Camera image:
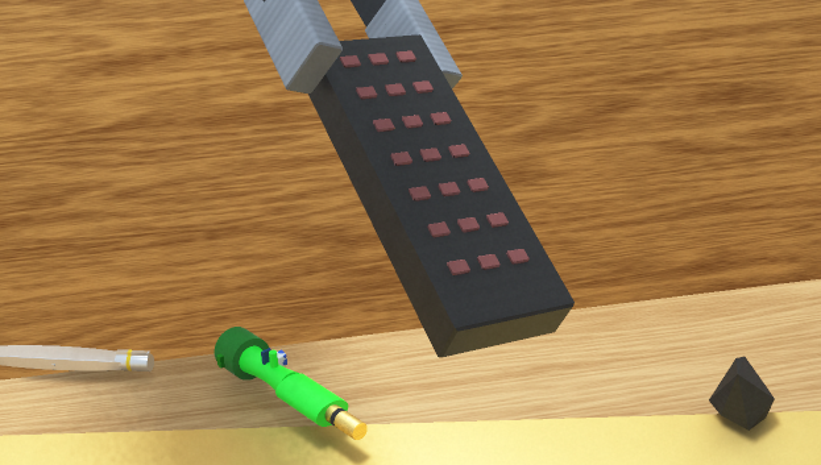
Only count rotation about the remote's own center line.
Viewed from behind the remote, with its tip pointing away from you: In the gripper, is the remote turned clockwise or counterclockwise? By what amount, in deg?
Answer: Clockwise, 19.1 deg
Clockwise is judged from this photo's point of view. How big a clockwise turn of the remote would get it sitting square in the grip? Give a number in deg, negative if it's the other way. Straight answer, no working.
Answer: +19.1
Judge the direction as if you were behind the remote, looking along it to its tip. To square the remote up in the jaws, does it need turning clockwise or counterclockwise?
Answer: Counterclockwise
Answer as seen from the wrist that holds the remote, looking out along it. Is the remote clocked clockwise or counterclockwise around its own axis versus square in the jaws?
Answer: Clockwise
